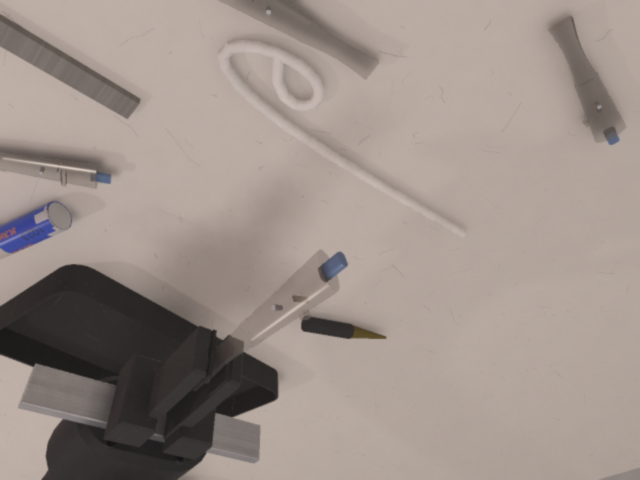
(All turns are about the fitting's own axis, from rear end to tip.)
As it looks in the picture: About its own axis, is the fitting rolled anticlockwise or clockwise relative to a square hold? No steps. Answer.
anticlockwise
